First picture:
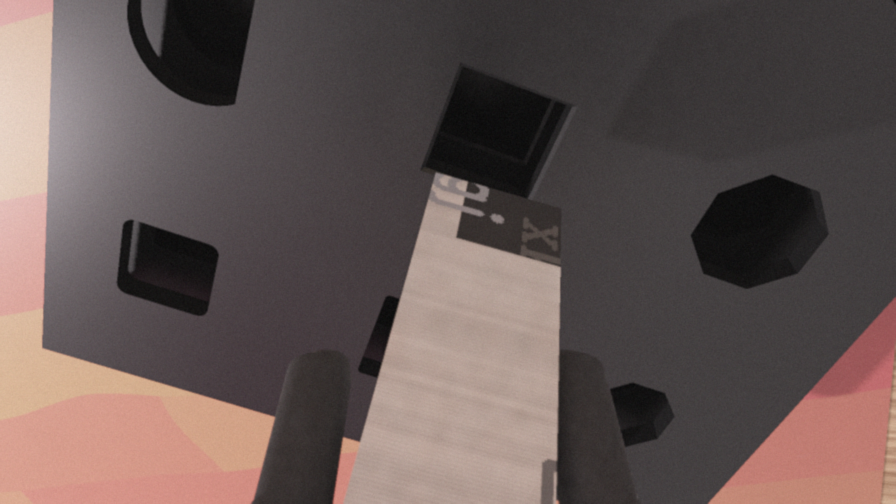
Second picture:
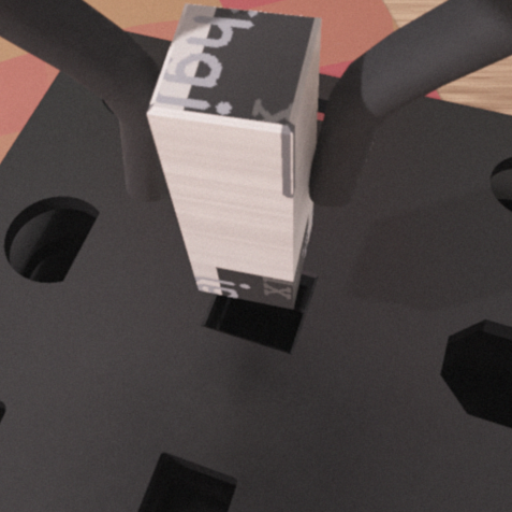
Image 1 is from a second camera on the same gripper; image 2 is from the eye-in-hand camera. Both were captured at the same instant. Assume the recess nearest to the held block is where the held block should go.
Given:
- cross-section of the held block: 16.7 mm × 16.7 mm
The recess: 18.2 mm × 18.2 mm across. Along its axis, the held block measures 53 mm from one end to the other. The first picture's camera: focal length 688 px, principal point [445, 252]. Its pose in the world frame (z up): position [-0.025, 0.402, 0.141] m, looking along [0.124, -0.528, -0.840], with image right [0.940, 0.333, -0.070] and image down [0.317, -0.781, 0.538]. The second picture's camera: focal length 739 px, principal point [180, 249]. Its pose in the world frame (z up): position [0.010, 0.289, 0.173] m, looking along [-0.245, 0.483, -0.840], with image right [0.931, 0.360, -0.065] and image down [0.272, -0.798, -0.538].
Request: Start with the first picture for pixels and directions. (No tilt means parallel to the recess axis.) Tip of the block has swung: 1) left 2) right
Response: 2
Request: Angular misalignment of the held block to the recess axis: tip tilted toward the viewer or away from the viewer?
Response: Toward
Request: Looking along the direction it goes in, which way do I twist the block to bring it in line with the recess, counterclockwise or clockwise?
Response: Twist it 5.1° clockwise.
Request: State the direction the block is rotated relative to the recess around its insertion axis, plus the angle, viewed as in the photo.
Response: counterclockwise, 5.1°
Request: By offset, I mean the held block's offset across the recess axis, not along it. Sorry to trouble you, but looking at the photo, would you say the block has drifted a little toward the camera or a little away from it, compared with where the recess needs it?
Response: away
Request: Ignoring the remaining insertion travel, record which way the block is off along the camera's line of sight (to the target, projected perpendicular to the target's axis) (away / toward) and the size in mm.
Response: Away, 4.2 mm
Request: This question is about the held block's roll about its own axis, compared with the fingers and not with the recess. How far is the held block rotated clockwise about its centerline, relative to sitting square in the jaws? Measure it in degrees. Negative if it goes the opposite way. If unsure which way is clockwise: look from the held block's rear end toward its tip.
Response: 13.7
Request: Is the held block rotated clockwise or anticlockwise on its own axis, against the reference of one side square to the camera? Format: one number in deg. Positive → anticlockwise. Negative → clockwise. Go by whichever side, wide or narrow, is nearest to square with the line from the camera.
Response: -8.2
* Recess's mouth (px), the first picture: [496, 139]
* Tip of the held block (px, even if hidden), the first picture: [481, 236]
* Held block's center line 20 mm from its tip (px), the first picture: [464, 343]
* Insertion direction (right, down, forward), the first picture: [0.07, -0.54, 0.84]
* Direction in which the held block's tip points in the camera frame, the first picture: [0.14, -0.63, 0.77]
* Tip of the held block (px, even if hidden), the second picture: [256, 258]
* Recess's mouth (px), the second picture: [260, 299]
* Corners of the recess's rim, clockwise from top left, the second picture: [233, 252], [315, 276], [290, 351], [204, 324]
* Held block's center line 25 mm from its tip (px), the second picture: [248, 185]
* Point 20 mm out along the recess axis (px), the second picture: [263, 247]
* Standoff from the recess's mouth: 23.1 mm
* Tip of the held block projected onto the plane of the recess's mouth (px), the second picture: [253, 318]
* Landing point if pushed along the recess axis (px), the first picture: [485, 163]
